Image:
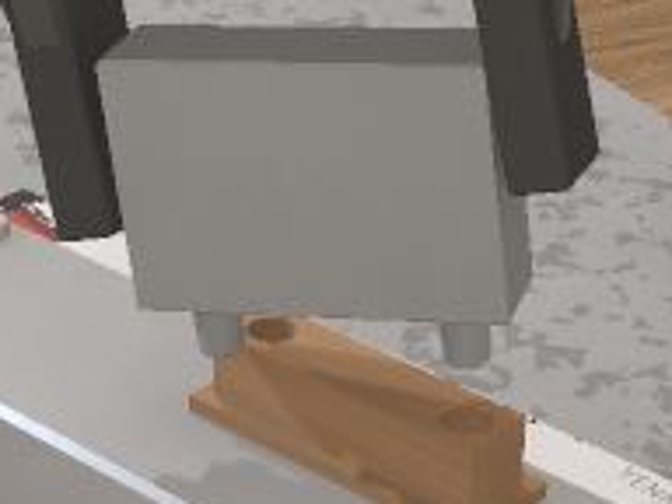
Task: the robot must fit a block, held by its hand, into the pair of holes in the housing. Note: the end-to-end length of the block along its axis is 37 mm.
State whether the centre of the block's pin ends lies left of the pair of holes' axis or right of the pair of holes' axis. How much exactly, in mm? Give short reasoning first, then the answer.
Leading end at (344, 354), pair of holes at (366, 372)
Gap along the axis ≈ 2.4 mm
Pushed straight in, it lands at (343, 373)
Its miss has a component of 22.5 px left
Scale that way ≈ 9.09 px/mm
Offset = 22.5 / 9.09 = 2.5 mm
So: Left, 2.5 mm

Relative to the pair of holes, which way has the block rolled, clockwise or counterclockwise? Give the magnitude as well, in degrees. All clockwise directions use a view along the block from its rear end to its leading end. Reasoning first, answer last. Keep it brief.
Across its leading end, its midline runs from (201, 348) to (491, 361)
Matched to the pair of holes, that would run from (235, 318) to (462, 393)
So it's rolled about 24° counterclockwise
So: Counterclockwise, 24 degrees

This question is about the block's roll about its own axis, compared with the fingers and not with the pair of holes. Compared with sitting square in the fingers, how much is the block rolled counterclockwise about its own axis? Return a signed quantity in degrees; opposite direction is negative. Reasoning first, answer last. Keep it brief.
Across its leading end, its midline runs from (201, 348) to (491, 361)
Square in the fingers, that would run from (201, 348) to (491, 361)
So it's rolled about 0°
So: 0

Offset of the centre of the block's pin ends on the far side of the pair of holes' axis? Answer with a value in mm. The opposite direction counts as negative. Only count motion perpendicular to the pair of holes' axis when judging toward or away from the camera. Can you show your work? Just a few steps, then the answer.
Leading end at (344, 354), pair of holes at (366, 372)
Gap along the axis ≈ 2.4 mm
Pushed straight in, it lands at (343, 373)
Its miss has a component of 1.2 px toward the camera
Scale that way ≈ 4.69 px/mm
Offset = 1.2 / 4.69 = 0.3 mm
So: -0.3

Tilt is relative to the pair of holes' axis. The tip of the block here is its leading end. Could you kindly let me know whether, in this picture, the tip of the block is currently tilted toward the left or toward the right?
The tip is tilted toward the right.

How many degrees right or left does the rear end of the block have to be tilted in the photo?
8° right.

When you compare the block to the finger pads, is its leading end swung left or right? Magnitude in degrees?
Left, 8 degrees

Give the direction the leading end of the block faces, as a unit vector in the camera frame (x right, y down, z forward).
[0.06, 0.93, 0.37]

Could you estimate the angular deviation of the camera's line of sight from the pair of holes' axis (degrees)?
59 degrees

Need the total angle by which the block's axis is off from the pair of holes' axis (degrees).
8 degrees
